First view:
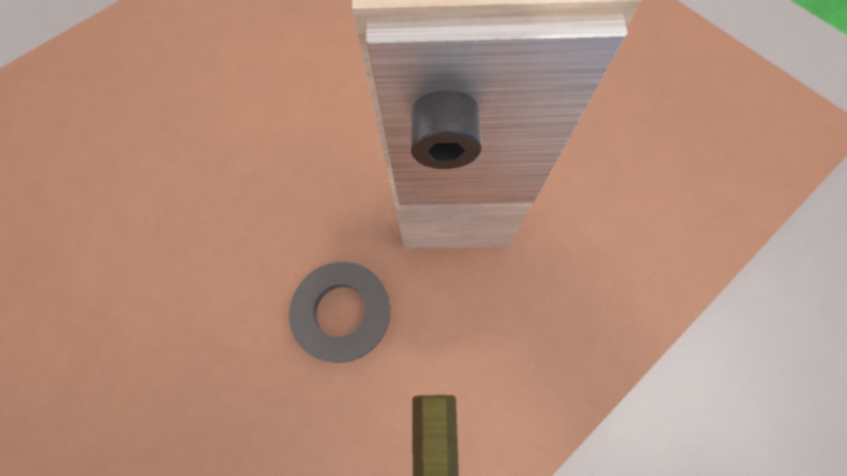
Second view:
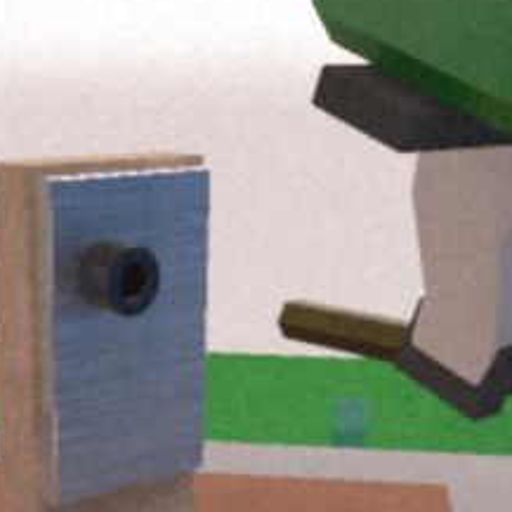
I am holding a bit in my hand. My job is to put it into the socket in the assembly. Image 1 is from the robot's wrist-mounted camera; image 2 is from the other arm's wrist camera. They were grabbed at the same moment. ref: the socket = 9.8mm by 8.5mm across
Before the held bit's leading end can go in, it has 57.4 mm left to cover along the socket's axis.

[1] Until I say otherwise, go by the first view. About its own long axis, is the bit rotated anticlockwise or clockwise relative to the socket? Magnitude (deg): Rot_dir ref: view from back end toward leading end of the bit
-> 0 degrees

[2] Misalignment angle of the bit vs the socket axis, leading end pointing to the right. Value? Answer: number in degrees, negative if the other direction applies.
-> 0
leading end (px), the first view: (434, 395)
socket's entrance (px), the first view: (446, 152)
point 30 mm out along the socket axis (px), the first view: (450, 267)
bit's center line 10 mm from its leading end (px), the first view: (435, 448)
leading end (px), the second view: (289, 318)
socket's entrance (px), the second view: (134, 281)
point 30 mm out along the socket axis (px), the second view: (216, 298)
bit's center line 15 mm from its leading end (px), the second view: (341, 329)
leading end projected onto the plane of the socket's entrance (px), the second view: (121, 283)
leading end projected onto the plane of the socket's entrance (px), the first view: (429, 153)

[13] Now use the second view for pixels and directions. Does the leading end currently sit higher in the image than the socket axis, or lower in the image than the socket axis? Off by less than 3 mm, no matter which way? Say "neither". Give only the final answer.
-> neither

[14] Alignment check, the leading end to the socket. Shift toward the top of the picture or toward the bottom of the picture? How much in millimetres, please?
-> 1.2 mm up

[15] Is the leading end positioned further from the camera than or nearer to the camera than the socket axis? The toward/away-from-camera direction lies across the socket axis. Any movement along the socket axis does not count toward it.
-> nearer

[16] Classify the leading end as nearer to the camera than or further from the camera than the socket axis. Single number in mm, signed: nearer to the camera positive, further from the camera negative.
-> 4.0
